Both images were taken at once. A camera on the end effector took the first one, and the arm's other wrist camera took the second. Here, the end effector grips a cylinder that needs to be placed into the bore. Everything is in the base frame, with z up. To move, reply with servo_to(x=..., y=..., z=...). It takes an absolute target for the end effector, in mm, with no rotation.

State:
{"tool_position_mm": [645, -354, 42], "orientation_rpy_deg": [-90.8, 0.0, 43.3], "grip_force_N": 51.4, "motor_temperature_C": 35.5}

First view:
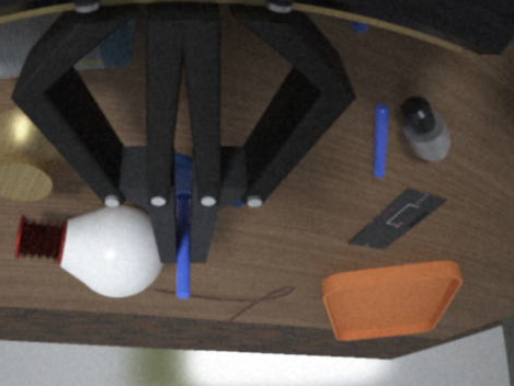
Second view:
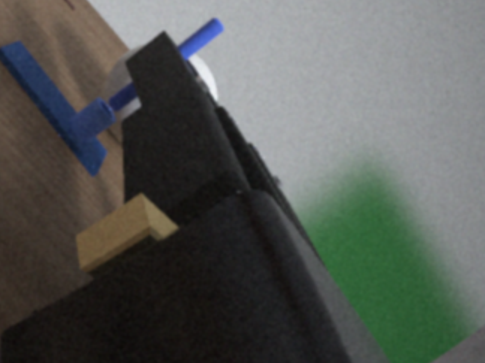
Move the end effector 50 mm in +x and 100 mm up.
servo_to(x=695, y=-354, z=142)
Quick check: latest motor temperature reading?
35.5 C
